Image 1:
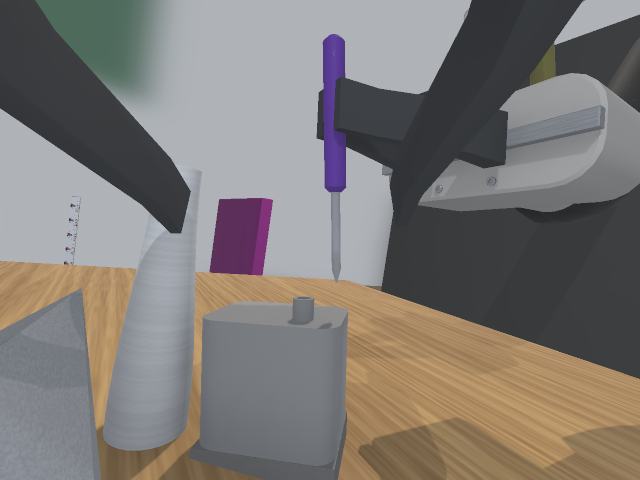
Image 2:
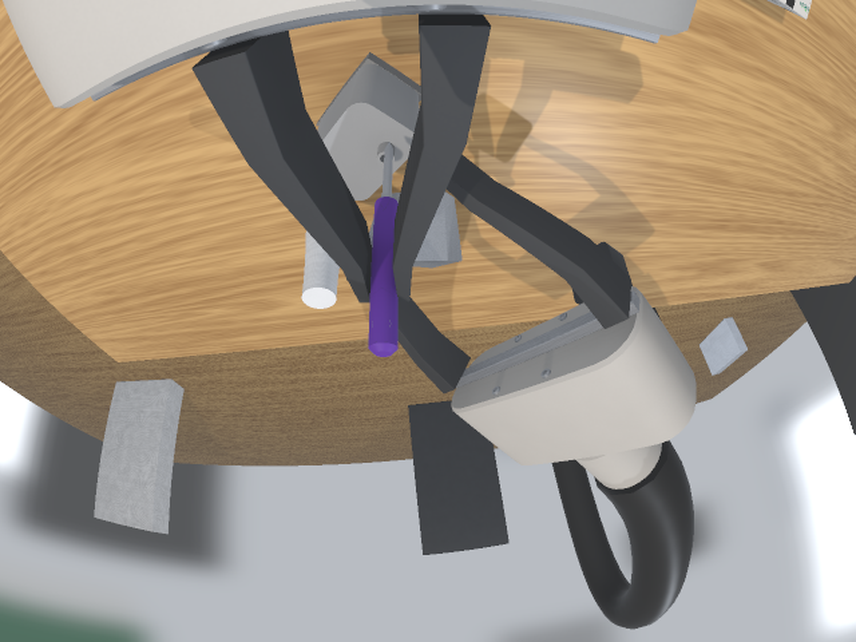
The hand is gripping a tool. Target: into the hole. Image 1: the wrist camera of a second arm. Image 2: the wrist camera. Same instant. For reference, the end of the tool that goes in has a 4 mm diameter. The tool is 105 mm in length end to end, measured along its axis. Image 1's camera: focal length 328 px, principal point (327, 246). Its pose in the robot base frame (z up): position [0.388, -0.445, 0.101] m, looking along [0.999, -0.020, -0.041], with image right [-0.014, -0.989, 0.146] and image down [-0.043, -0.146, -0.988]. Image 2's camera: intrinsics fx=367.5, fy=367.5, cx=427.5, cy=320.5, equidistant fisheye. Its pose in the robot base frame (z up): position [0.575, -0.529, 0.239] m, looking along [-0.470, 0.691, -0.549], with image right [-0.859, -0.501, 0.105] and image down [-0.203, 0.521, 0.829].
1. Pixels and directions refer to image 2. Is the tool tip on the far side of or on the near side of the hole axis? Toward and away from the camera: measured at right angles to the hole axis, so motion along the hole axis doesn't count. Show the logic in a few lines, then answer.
Image 2: tip at (389, 142), hole at (385, 158)
Image 1: tip at (336, 282), hole at (303, 298)
Let g be the gap along the axis, d the offset away from image 2's camera, and s the offset to the right in image 2
s ≈ 1.1 mm
In image 2 it looks -8.1 mm out along the axis: 0.59 g + 0.81 d = -8.1
In image 1 it looks 6.9 mm out along the axis: 0.98 g - 0.06 d - 0.17 s = 6.9
Solving: g = 6.3 mm, d = -14.6 mm
=> near side
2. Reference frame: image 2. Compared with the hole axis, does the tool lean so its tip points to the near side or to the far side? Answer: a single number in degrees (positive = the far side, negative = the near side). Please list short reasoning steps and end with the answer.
Tip at (389, 142)
50 mm back along its center line: (385, 220)
If it were straight, that would be at (383, 214)
The difference has a component of 5.1 px to the far side
At about 1.81 px/mm, that's 5.1 / 1.81 = 2.8 mm
Its rear end leans asin(2.8 / 50) = 3° that way, so its tip points to the near side
=> -3
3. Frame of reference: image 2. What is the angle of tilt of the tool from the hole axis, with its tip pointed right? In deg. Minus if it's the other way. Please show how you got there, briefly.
Tip at (389, 142)
50 mm back along its center line: (385, 220)
If it were straight, that would be at (383, 214)
The difference has a component of 2.6 px right
At about 2.6 px/mm, that's 2.6 / 2.6 = 1.0 mm
Its rear end leans asin(1.0 / 50) = 1° that way, so its tip points left
=> -1
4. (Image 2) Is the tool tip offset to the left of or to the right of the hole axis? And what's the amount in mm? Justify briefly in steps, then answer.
Tip at (389, 142), hole at (385, 158)
Gap along the axis ≈ 6.3 mm
Pushed straight in, it lands at (389, 135)
Its miss has a component of 2.2 px right
Scale that way ≈ 2.0 px/mm
Offset = 2.2 / 2.0 = 1.1 mm
=> 1.1 mm right
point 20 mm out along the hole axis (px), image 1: (305, 251)
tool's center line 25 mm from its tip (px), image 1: (335, 226)
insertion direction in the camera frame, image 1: [-0.03, 1.00, 0.02]
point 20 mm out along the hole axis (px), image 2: (383, 183)
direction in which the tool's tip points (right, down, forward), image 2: [-0.04, -0.91, 0.42]
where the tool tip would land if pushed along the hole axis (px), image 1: (336, 297)
